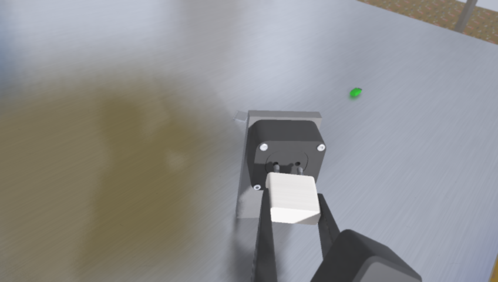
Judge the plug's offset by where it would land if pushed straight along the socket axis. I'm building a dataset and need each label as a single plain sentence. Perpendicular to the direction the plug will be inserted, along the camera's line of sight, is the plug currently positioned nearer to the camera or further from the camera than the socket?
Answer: It is positioned nearer to the camera.
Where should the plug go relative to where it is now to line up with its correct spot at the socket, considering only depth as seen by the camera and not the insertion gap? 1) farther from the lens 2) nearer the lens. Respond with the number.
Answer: 1
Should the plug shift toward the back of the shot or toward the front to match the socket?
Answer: Toward the back
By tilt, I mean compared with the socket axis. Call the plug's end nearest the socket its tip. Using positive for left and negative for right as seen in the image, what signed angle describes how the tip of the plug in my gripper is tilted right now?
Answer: -6.5°
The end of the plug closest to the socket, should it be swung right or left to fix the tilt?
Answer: It should be swung left.
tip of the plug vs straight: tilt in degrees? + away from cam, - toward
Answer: +3.7°
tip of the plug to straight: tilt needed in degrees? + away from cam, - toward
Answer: -3.7°
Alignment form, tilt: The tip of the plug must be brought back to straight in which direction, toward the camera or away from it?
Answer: The tip must be brought back 3.7° toward the camera.
